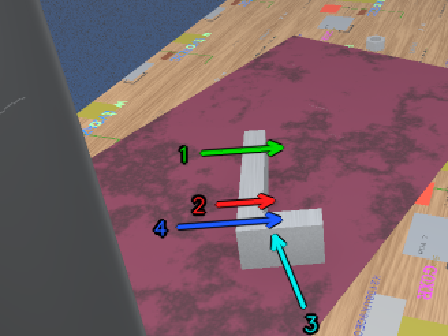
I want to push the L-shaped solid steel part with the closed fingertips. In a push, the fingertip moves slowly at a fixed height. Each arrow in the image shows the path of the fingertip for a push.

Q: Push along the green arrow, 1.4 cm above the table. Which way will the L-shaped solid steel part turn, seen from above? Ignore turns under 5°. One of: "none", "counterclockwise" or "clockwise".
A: clockwise
